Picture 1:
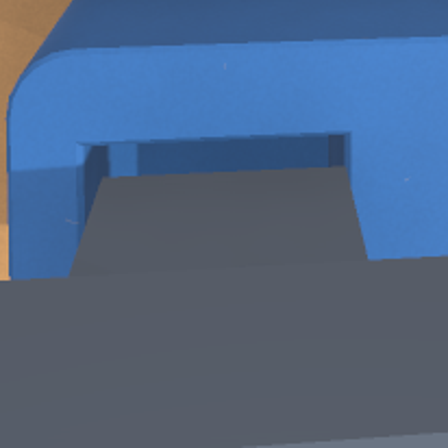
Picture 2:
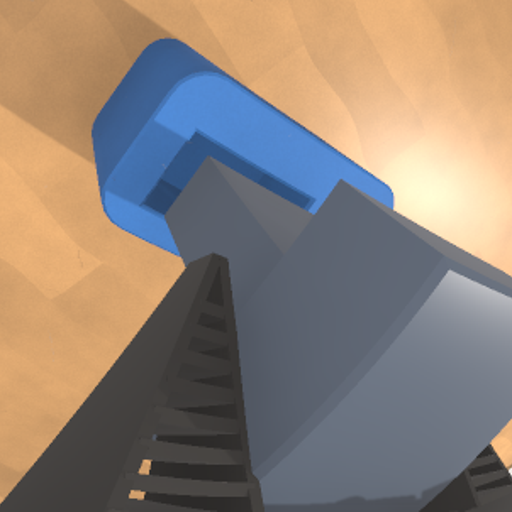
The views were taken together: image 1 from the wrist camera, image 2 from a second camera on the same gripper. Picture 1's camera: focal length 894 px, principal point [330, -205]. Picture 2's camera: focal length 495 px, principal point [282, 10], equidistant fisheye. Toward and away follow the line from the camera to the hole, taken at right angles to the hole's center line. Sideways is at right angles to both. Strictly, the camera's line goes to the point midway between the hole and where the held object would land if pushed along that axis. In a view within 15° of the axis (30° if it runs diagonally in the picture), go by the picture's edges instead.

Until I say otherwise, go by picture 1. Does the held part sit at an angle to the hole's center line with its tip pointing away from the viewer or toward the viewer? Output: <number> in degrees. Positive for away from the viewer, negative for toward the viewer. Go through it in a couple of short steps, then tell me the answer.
If it were straight, the held part would be seen about 29° from end-on
It's seen about 28° from end-on
Its rear end leans 29 - 28 = 1° toward the viewer, so its tip points away from the viewer
Answer: +1
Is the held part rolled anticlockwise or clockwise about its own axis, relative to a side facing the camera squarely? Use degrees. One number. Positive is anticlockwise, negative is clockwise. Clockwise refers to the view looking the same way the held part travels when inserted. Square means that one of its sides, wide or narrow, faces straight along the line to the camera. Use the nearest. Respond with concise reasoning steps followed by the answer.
Across its tip, its midline runs from [103, 239] to [346, 227]
Square to the camera, that would run from [103, 233] to [345, 233]
So it's rolled about 3° anticlockwise
Answer: +3
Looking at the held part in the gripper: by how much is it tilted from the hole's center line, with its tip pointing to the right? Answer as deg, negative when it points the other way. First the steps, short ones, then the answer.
Tip at [226, 233]
30 mm back along its center line: [220, 363]
If it were straight, that would be at [221, 364]
The difference has a component of 0.9 px to the left
At about 8.24 px/mm, that's 0.9 / 8.24 = 0.1 mm
Its rear end leans asin(0.1 / 30) = 0° that way
Answer: 0
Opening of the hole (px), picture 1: [216, 215]
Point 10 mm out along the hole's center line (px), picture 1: [214, 249]
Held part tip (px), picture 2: [243, 216]
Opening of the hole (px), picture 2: [233, 204]
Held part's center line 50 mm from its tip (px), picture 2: [337, 337]
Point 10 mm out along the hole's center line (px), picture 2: [245, 222]
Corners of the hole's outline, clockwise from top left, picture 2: [196, 132], [312, 200], [264, 263], [143, 205]
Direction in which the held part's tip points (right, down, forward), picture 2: [-0.40, -0.11, 0.91]
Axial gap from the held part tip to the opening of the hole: 5.0 mm
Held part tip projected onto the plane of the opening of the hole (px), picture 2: [237, 208]
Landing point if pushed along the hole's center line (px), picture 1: [226, 216]
